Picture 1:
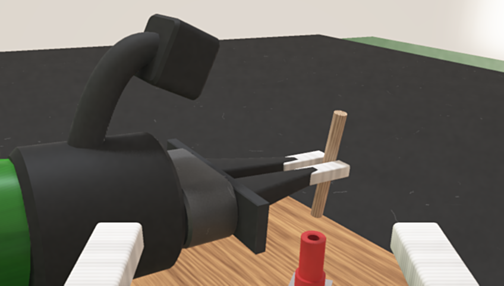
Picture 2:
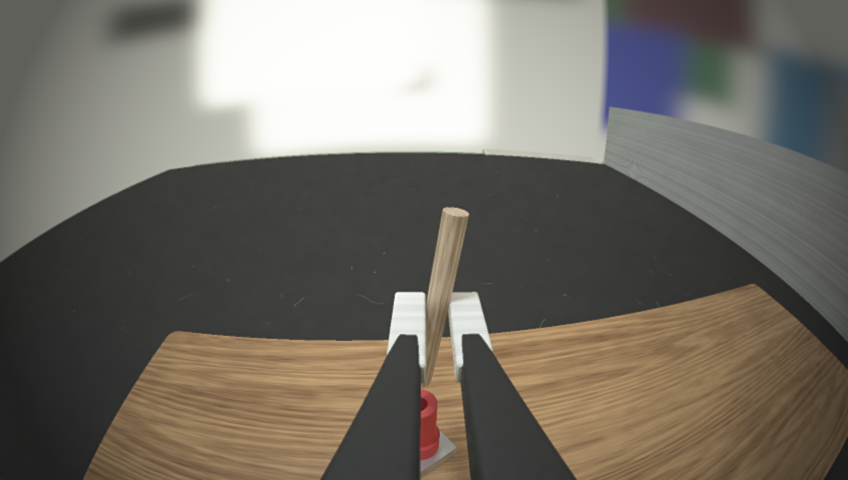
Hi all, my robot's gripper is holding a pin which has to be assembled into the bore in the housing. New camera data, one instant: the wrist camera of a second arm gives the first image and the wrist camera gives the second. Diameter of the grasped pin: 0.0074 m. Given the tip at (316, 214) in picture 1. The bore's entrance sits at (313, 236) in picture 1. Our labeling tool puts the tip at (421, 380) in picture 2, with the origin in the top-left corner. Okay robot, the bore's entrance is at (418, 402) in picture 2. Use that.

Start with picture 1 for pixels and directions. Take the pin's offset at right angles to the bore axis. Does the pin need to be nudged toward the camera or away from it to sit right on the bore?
Away from it

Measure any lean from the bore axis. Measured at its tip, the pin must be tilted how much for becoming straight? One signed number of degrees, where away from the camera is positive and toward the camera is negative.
-5°

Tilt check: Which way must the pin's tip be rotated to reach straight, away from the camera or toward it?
The tip must be rotated 5° toward the camera.

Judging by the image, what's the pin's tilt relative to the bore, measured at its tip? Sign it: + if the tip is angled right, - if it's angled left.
-7°

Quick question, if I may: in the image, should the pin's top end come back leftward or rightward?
It should come back 7° leftward.
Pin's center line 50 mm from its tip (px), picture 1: (333, 142)
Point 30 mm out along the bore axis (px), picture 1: (317, 194)
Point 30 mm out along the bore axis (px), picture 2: (417, 356)
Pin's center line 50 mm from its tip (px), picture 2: (444, 269)
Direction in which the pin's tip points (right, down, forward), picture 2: [-0.14, 0.91, 0.40]
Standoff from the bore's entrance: 16.7 mm
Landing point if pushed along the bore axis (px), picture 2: (421, 403)
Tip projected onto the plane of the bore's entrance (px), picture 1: (314, 237)
